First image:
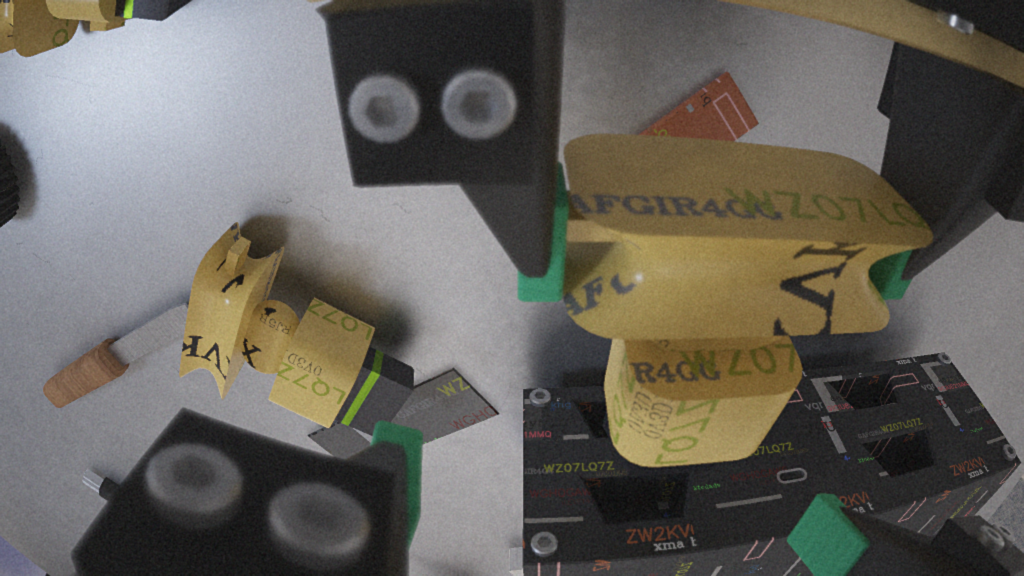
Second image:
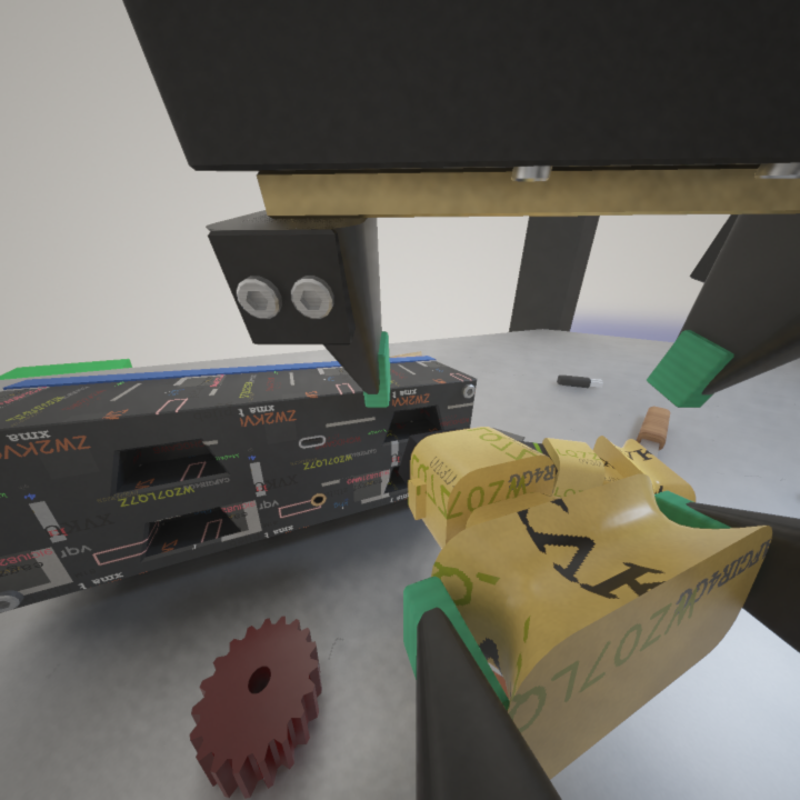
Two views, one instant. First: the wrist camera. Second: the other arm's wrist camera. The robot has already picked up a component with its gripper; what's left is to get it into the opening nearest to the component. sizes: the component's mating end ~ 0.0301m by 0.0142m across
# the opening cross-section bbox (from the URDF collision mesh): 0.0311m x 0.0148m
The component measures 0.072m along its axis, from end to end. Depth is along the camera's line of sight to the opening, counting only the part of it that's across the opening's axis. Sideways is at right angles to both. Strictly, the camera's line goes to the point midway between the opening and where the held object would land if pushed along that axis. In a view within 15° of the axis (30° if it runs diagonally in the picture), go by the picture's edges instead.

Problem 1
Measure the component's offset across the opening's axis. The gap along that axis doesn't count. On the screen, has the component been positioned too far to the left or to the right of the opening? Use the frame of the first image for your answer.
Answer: It has been positioned too far to the right.

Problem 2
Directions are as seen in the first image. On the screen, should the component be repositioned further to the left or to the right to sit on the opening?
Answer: It should be repositioned further to the left.

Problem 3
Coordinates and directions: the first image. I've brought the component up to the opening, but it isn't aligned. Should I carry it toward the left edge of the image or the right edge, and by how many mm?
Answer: The left edge, 2.5 mm

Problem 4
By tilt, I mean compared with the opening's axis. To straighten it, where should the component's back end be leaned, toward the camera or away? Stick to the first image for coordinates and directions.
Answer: It should be leaned away from the camera.

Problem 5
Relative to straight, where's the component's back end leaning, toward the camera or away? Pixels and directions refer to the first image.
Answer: It's leaning toward the camera.

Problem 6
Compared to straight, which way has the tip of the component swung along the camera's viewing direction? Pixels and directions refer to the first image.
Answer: Away from the camera

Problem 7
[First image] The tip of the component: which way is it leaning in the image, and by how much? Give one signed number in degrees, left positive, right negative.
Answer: 5°

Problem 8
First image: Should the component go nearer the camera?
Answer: Yes

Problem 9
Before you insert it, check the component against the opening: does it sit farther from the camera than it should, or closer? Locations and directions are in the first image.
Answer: Farther

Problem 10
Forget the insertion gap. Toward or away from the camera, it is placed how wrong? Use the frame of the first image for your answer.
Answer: Too far away from the camera
